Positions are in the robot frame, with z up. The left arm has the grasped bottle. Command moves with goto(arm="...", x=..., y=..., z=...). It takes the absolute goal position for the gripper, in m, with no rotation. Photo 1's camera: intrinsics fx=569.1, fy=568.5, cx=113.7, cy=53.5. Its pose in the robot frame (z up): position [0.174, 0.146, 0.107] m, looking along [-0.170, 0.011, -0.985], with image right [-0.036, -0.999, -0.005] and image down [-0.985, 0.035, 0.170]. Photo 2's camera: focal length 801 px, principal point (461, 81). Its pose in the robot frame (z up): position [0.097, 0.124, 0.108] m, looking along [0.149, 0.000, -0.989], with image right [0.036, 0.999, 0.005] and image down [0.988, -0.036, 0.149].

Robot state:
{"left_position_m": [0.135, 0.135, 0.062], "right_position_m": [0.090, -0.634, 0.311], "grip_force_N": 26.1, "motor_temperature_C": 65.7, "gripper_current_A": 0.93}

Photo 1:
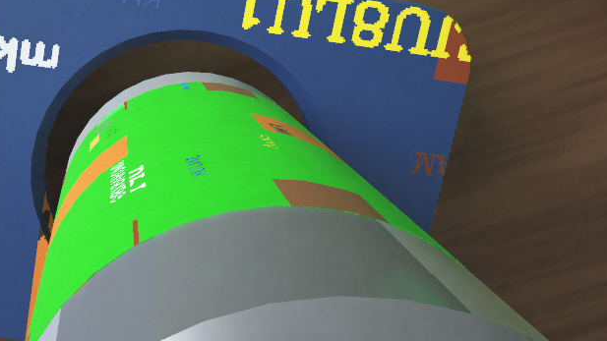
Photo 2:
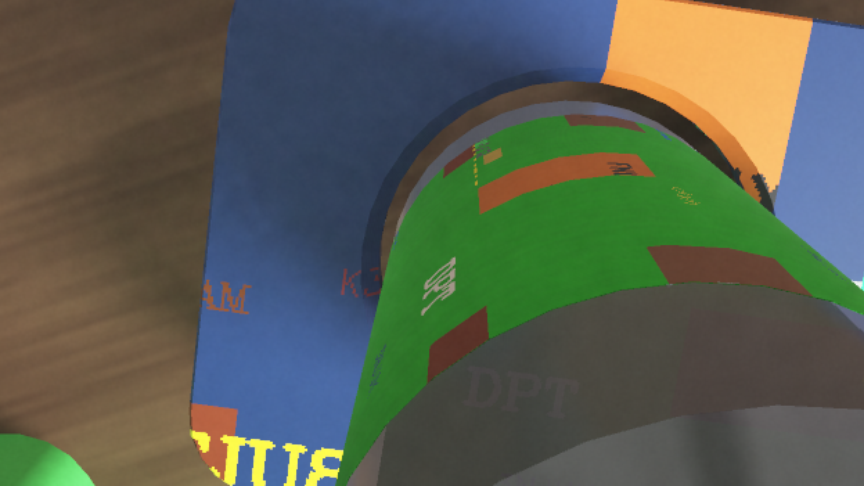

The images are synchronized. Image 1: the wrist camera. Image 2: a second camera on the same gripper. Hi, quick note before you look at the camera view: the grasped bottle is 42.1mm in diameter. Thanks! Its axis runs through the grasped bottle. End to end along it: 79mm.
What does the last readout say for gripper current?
0.93 A
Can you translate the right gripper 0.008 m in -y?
goto(arm="right", x=0.090, y=-0.642, z=0.311)
